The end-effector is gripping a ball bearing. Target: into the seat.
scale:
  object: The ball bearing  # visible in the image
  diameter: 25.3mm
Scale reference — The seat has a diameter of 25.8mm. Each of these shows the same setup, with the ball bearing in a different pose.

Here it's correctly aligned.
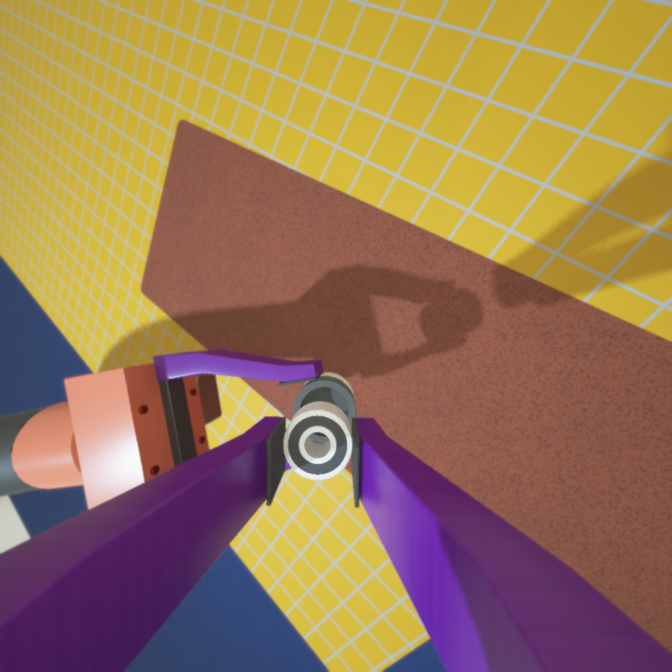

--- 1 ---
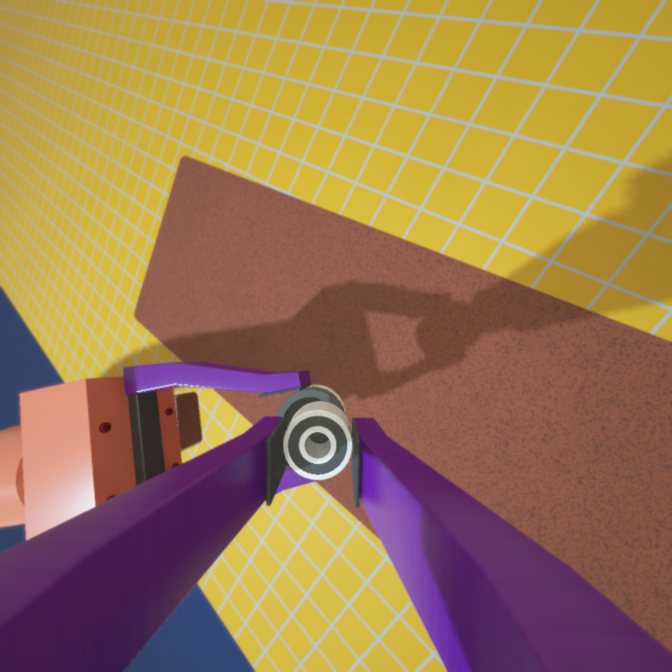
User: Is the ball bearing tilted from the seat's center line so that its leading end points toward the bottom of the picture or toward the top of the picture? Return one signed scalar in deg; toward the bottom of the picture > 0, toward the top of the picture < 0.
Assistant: -8
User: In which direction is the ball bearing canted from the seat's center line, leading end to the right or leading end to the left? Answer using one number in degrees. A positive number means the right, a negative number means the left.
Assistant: -1
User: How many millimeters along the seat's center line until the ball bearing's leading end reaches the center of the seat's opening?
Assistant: Unclear from nearly end-on: about 3 to 16 mm. A side view would settle it.

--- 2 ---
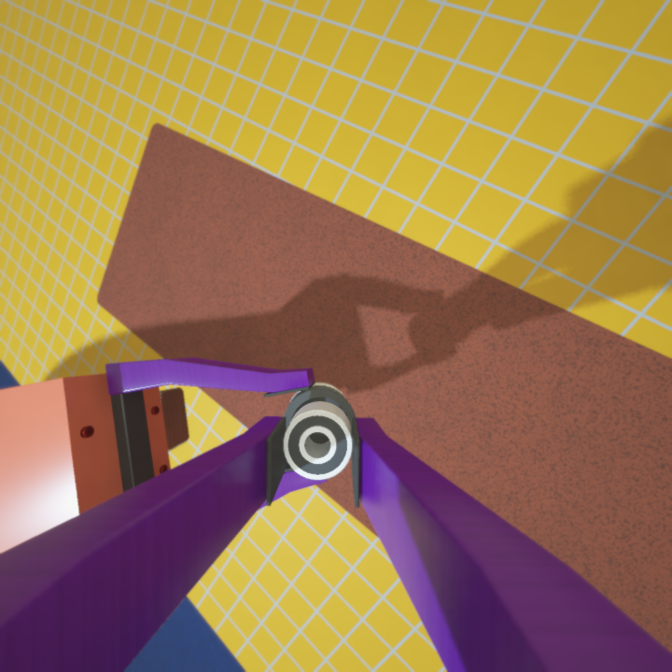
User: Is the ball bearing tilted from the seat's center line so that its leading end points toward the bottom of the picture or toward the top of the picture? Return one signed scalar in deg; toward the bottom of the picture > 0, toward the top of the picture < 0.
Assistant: -5
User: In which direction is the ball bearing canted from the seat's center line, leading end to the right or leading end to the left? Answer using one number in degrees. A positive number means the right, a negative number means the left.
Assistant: 6
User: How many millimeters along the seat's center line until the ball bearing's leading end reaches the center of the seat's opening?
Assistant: Unclear from nearly end-on: about 0 to 13 mm. A side view would settle it.

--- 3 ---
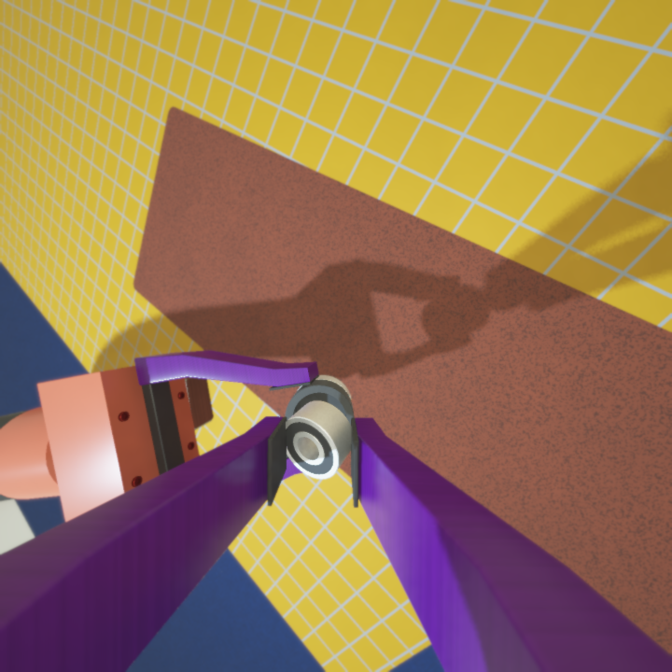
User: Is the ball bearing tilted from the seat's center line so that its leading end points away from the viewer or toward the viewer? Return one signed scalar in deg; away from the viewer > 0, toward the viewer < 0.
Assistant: -22
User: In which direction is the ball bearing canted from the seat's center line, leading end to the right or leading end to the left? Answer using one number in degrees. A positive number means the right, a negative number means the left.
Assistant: 24
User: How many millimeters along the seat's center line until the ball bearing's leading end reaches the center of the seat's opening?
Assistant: 18.6 mm

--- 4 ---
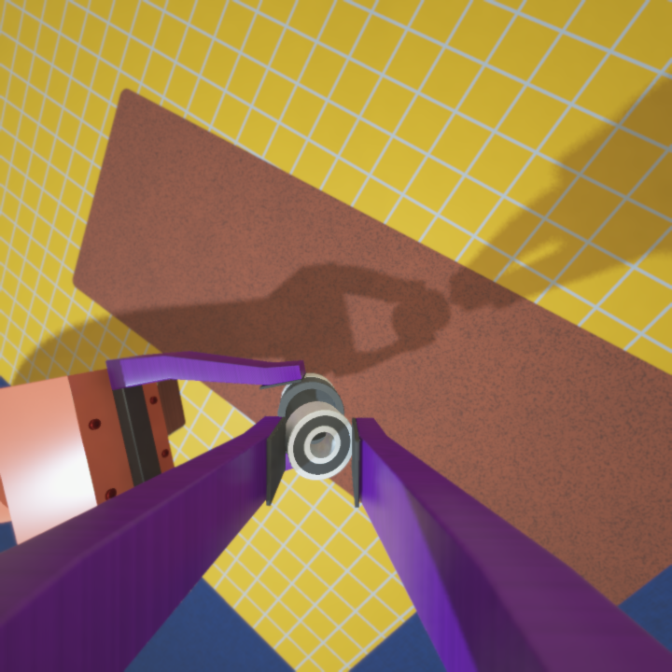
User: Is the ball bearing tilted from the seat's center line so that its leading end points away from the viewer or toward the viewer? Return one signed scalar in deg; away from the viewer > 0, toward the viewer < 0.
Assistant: -2
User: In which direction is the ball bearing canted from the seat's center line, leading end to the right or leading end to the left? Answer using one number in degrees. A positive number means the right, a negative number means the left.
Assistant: -9
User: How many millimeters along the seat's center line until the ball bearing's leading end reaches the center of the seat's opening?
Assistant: 22.8 mm

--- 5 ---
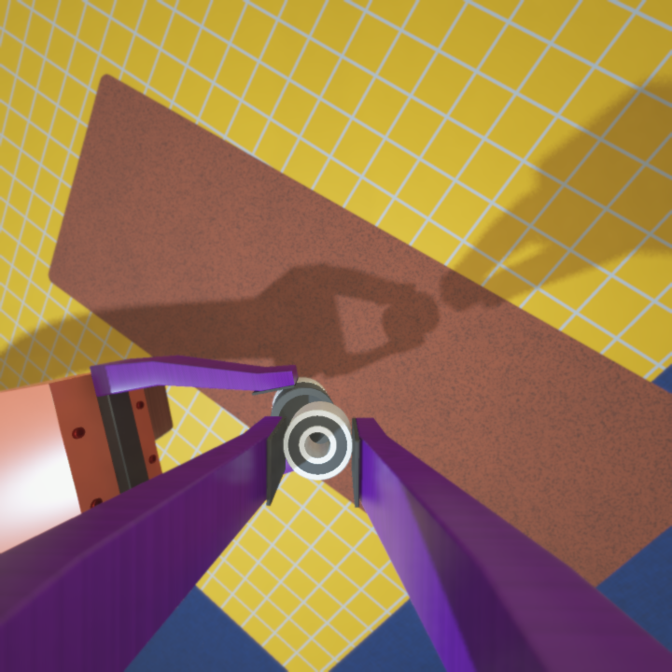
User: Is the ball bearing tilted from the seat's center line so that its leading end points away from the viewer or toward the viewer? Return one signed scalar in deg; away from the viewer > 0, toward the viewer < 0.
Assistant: 4
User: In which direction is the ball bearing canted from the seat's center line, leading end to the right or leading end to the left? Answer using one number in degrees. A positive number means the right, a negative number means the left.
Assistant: 11
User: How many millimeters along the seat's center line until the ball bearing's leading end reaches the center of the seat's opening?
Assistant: 23.7 mm

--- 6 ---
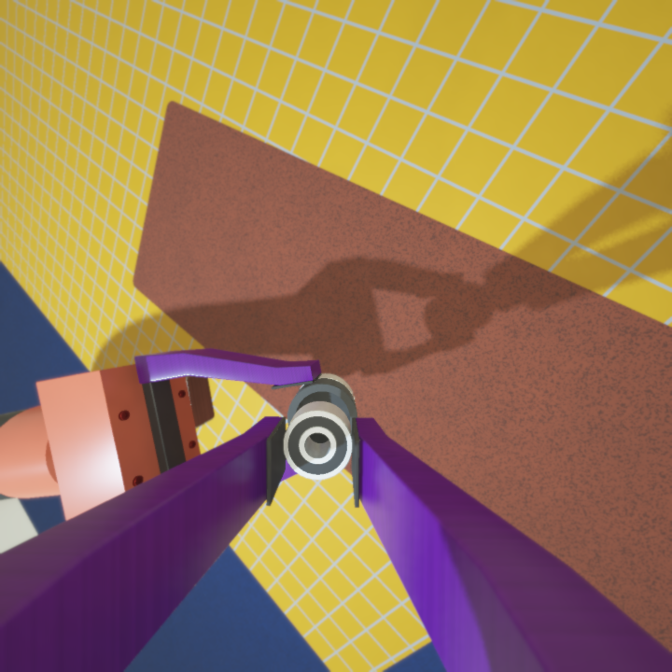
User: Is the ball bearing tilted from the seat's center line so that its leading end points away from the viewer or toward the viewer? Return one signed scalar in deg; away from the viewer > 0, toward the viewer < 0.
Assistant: 0
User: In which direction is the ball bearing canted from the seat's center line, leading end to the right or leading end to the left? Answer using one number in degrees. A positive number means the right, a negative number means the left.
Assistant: 0
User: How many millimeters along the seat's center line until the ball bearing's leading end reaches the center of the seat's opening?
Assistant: 15.6 mm

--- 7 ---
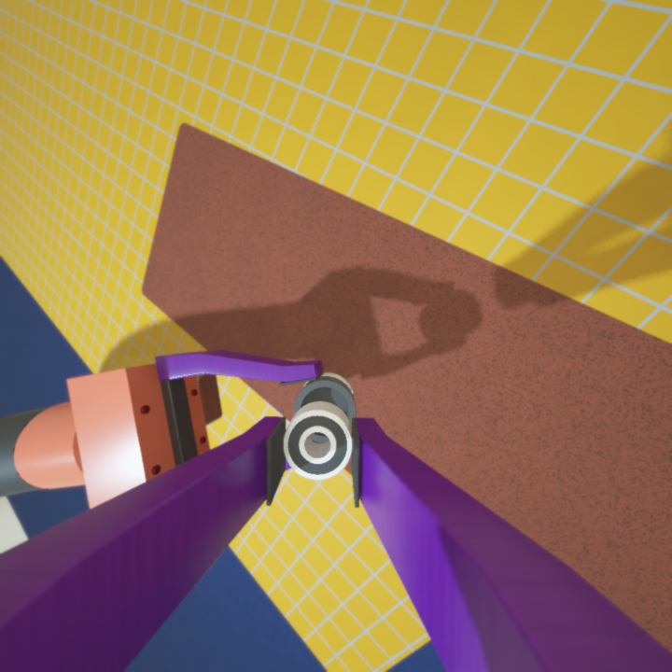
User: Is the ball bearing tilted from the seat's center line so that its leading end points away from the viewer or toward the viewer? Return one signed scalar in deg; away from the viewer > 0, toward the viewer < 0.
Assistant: 0
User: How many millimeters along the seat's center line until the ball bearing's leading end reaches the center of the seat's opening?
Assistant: 29.3 mm
